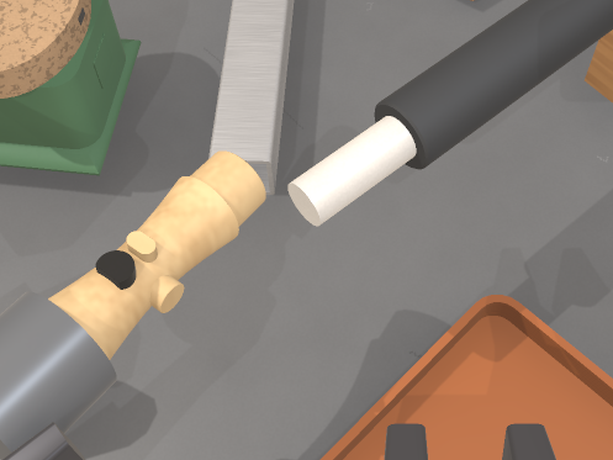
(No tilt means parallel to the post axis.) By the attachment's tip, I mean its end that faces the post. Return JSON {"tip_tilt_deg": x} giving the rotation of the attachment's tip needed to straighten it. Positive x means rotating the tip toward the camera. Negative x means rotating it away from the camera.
{"tip_tilt_deg": 13}
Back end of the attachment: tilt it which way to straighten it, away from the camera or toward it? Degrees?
Away from the camera, 13°
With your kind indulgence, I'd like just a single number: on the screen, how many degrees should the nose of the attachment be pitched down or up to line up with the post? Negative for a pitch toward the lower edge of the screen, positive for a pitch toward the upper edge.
-9°
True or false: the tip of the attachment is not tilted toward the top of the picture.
False
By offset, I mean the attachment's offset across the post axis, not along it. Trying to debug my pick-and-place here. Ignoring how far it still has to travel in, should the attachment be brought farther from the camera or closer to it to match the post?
Closer
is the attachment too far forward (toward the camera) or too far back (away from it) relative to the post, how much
too far back, 7 mm
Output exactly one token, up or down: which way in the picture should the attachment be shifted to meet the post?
down
